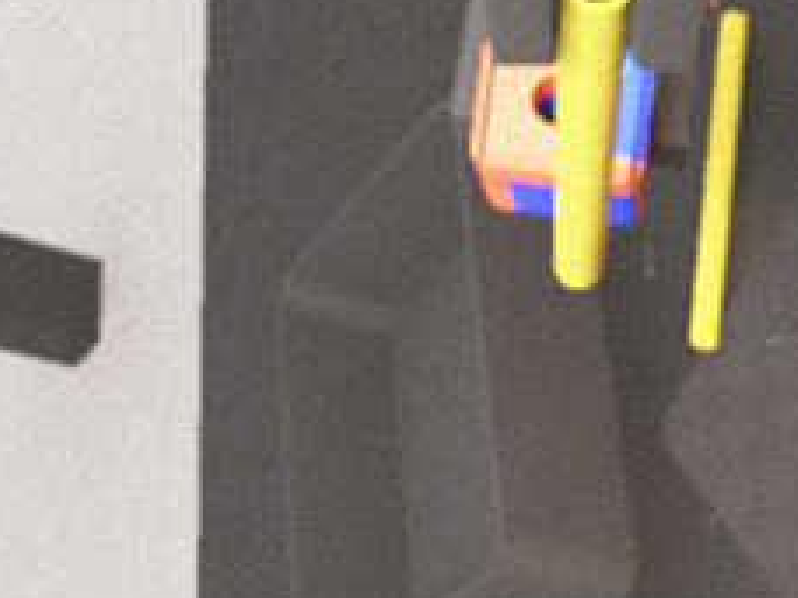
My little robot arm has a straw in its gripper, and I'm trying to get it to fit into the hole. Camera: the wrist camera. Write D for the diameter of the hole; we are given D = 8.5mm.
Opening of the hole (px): (556, 100)
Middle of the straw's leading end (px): (580, 264)
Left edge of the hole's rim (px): (529, 100)
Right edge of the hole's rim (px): (582, 100)
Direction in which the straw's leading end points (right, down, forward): [-0.06, 0.04, 1.00]
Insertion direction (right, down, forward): [0.00, -0.04, 1.00]
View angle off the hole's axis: 16.4°
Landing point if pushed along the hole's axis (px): (582, 274)
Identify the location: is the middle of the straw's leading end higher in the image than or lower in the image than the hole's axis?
Lower
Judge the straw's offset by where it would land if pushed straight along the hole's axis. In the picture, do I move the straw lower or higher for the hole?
Move it higher in the picture.
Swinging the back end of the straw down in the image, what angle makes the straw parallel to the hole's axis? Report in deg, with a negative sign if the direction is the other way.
4.7
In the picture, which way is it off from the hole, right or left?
right
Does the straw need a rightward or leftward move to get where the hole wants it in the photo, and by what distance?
Leftward, 4.2 mm
